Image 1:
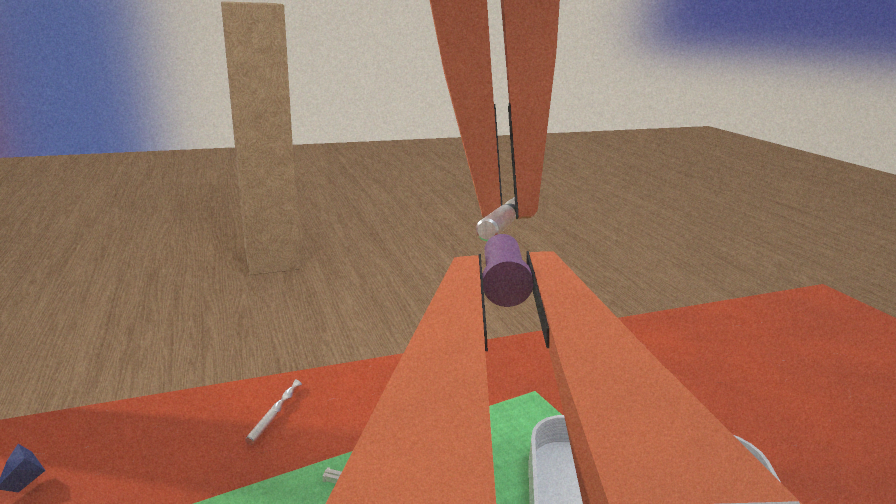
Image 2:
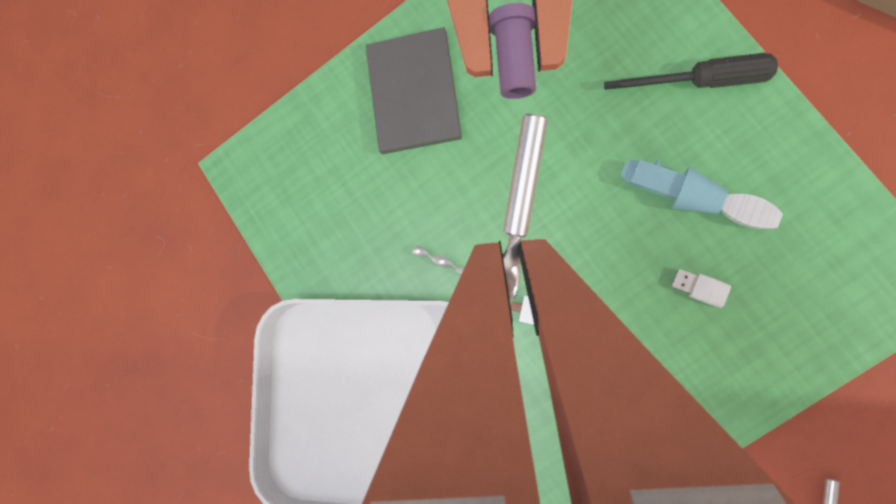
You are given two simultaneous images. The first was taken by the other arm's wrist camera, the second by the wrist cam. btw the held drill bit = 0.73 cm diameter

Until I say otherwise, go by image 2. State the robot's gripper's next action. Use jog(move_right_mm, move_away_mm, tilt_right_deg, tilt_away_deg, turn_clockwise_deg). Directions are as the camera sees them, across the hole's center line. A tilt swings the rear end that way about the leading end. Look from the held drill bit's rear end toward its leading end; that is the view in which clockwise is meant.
jog(-4.3, 2.9, 15, -10, 0)
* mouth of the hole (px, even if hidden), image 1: [501, 249]
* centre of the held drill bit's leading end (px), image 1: [486, 230]
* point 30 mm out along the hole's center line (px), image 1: [495, 216]
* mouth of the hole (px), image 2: [518, 93]
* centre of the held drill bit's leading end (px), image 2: [535, 115]
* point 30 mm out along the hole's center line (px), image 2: [527, 194]
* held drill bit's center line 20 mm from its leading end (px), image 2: [523, 186]
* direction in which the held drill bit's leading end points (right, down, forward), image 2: [0.16, -0.98, -0.11]
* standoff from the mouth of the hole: 8 mm
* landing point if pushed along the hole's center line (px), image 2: [533, 87]
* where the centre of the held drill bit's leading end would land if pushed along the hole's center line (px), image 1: [487, 240]
